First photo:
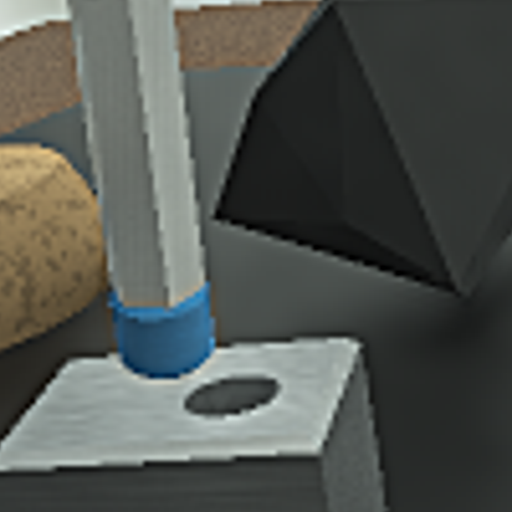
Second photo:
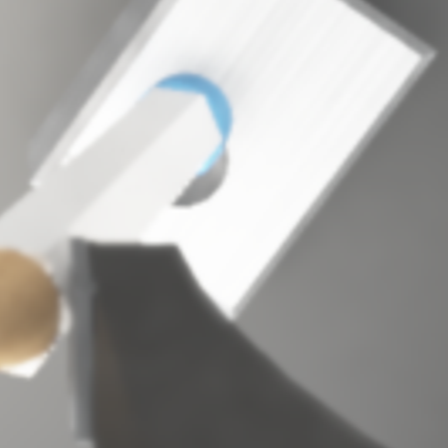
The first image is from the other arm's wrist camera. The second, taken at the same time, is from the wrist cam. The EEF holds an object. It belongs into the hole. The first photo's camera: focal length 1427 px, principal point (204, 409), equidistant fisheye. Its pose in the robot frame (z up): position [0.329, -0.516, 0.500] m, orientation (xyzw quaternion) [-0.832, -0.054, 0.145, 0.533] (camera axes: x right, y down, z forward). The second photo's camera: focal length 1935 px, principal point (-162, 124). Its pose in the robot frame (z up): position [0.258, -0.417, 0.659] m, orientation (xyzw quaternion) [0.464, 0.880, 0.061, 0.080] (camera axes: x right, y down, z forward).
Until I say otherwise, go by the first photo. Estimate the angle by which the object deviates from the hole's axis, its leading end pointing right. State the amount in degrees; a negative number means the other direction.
-4

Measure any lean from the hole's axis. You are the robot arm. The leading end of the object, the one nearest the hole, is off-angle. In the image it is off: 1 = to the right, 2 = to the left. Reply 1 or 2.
2

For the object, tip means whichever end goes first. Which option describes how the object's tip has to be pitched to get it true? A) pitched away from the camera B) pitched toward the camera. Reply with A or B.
B

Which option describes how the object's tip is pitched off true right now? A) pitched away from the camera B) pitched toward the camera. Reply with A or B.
A

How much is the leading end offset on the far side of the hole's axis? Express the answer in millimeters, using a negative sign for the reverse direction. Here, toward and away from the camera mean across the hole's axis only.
-2

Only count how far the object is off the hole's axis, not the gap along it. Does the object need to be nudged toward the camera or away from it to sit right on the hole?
Away from it
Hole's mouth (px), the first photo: (232, 395)
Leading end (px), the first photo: (167, 356)
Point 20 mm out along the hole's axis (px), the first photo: (199, 227)
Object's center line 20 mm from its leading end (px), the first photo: (145, 197)
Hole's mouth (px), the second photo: (181, 162)
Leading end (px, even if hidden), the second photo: (187, 117)
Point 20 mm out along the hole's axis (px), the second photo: (198, 200)
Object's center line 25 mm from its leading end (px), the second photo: (146, 159)
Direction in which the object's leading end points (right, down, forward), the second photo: [0.33, -0.17, 0.93]
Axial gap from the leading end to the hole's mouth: 7 mm
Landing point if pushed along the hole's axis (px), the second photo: (181, 107)
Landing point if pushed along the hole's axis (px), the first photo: (179, 412)

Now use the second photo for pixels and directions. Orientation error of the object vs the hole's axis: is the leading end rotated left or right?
Right
